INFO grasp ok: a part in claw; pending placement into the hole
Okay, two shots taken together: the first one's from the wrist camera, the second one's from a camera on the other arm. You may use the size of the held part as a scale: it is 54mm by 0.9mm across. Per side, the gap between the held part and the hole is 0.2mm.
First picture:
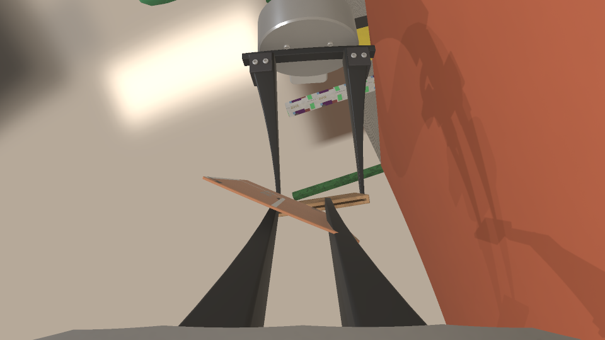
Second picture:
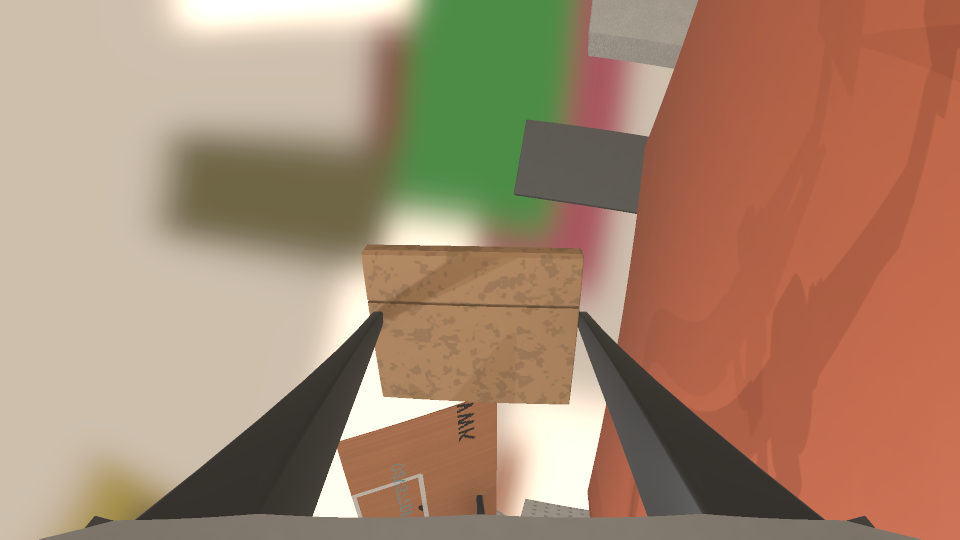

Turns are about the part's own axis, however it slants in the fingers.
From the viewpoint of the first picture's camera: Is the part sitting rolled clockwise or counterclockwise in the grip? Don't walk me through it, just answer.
Clockwise
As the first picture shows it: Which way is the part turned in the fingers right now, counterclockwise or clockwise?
Clockwise
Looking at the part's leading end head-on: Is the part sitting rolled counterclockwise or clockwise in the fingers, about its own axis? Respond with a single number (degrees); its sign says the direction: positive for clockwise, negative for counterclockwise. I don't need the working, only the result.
-23
